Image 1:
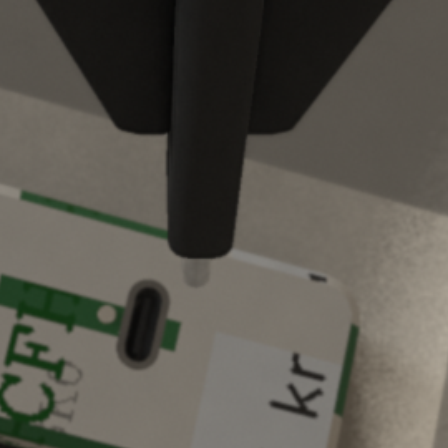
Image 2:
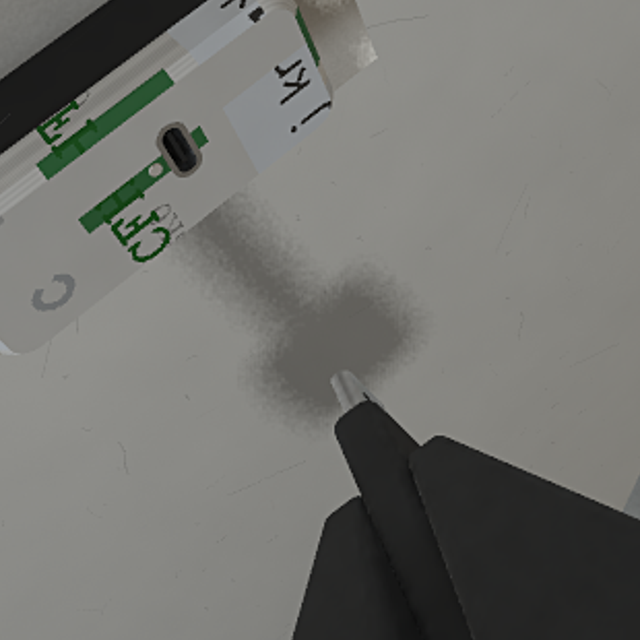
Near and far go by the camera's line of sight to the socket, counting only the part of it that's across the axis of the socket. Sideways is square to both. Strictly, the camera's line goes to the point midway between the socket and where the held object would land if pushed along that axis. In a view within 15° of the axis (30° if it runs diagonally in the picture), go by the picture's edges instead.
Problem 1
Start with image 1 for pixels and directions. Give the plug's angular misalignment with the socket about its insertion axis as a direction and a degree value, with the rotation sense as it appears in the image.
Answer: anticlockwise 11 deg
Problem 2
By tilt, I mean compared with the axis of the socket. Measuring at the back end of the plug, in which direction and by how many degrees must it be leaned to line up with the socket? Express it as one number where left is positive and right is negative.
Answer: -10°
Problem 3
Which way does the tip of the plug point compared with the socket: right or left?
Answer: Right
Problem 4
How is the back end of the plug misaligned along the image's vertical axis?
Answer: Tilted up
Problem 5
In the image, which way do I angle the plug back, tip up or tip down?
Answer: Tip up
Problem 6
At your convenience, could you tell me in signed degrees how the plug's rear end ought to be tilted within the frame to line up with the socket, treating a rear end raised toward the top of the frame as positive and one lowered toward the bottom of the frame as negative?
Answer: -19°
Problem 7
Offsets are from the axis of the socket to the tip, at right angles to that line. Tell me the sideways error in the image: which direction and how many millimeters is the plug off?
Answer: Left, 4.3 mm
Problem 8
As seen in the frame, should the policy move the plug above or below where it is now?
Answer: Above
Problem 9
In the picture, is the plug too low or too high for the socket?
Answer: It's too low in the picture.
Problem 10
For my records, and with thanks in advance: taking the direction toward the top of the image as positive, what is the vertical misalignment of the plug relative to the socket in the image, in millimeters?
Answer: -2.0 mm
